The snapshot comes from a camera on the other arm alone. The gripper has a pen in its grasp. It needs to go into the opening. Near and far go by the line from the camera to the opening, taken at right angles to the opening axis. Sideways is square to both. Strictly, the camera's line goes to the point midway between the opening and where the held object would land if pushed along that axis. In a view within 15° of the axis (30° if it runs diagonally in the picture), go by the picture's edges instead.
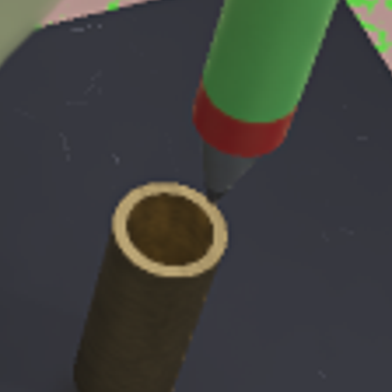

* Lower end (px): (211, 200)
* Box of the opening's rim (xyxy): [125, 193, 214, 266]
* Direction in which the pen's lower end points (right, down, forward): [-0.03, 0.57, 0.82]
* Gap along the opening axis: 14.2 mm
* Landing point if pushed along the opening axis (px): (189, 265)

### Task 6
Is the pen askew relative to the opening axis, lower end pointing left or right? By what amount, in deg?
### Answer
0°

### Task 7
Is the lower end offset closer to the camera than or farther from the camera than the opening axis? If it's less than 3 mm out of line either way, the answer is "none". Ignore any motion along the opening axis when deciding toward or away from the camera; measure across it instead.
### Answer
Closer

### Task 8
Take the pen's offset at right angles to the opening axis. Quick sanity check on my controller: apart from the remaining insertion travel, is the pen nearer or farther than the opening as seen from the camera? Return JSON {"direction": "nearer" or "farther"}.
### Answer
{"direction": "nearer"}
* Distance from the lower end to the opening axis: 5.7 mm
